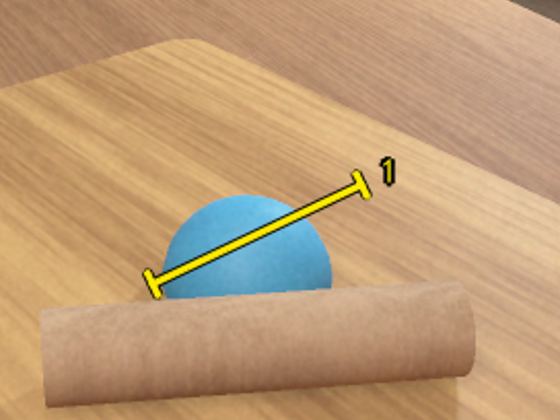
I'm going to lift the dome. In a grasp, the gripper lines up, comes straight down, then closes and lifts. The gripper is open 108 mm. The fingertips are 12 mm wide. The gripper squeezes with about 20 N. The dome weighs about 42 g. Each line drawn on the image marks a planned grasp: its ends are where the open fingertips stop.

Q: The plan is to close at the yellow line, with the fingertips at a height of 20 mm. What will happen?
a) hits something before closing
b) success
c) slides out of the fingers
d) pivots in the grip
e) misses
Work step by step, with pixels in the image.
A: Open fingertips: (152, 283) and (361, 184)
Way in: clear.
The fingers overlap it by 12 mm from their tips.
They meet a corner or a slope.
That's too steep for friction to hold.
Answer: c
